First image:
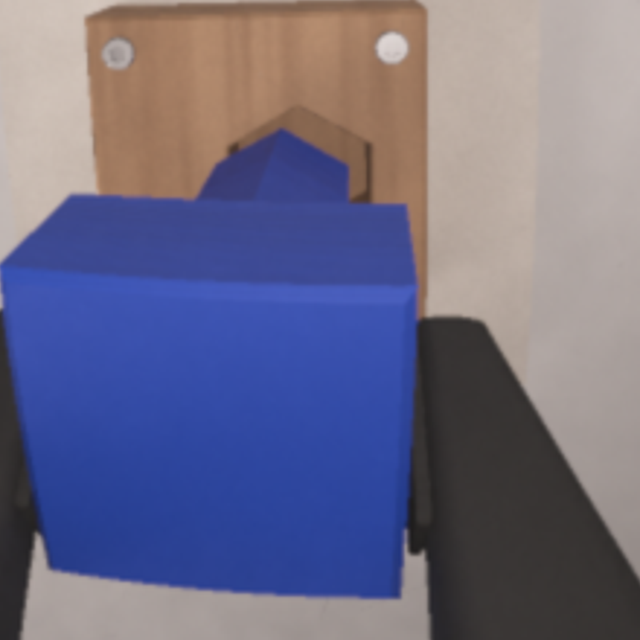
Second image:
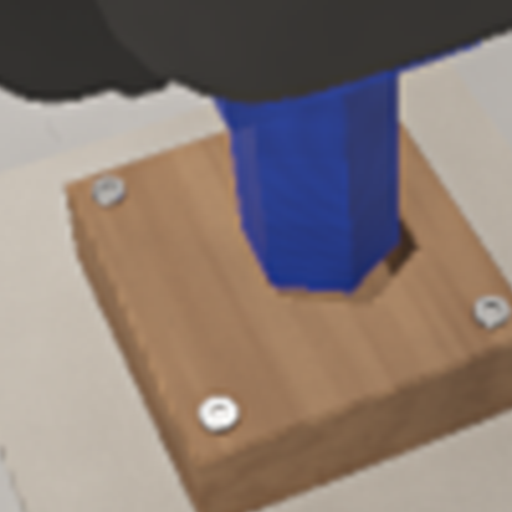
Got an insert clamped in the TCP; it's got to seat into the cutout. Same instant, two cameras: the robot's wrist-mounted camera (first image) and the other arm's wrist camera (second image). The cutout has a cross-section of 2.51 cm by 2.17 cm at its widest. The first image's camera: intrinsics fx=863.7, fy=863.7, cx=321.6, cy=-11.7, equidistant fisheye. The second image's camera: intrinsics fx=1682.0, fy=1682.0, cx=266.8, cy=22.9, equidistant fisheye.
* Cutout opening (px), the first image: (300,186)
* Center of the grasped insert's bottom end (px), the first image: (282,201)
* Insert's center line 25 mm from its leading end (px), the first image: (263,266)
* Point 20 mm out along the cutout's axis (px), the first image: (296,232)
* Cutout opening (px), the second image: (333,239)
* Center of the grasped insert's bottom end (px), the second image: (320,234)
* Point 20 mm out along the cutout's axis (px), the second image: (334,147)
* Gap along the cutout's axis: 4 mm
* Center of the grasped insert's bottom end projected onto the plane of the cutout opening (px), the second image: (320,250)
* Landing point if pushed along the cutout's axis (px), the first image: (283,193)

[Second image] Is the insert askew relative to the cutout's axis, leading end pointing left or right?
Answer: Right

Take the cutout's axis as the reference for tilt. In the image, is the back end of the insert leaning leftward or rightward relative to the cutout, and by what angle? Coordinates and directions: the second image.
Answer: Leftward, 2°

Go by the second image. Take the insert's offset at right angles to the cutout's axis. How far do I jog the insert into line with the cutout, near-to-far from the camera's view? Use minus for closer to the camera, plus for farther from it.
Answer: +2 mm

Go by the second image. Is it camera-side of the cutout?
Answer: Yes.

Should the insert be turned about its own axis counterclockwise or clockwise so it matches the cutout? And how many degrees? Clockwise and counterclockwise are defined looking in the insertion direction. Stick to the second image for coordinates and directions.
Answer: 1° counterclockwise

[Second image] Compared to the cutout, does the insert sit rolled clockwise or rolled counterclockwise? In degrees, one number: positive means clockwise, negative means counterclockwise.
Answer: 1

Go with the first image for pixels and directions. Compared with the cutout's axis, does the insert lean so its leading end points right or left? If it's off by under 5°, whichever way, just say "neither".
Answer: neither

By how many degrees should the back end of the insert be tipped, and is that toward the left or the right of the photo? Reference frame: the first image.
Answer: 3°, toward the right.
